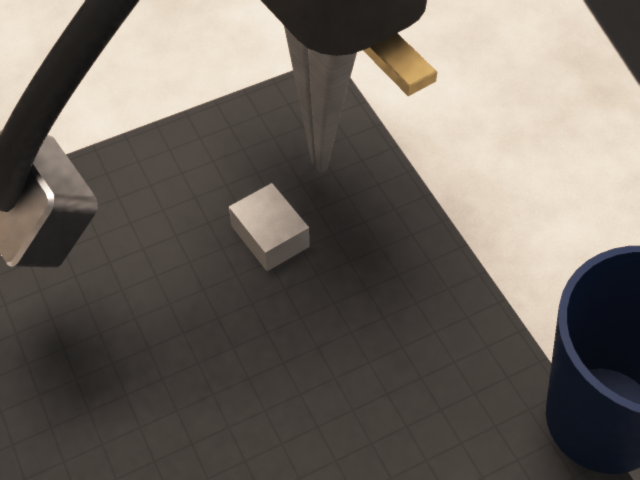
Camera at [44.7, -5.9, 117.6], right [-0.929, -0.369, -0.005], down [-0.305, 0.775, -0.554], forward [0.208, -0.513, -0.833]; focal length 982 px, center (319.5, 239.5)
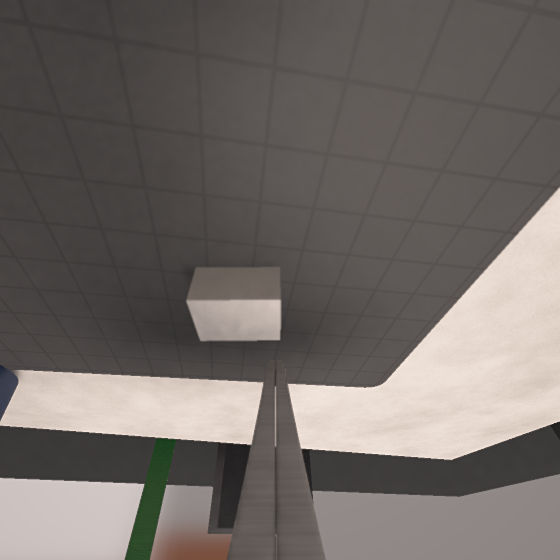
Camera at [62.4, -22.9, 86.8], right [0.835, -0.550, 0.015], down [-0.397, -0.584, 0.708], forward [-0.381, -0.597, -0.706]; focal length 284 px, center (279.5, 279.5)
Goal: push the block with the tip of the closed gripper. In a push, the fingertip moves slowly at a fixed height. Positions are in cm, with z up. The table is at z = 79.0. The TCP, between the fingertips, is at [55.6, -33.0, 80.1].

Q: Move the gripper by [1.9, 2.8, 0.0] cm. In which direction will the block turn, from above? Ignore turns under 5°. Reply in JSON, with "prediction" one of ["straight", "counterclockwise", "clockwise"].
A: {"prediction": "counterclockwise"}

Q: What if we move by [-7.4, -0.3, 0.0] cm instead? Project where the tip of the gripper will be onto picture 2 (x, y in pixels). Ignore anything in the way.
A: [170, 400]

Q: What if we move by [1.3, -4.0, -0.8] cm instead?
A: [335, 372]

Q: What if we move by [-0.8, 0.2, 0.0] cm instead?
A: [258, 364]
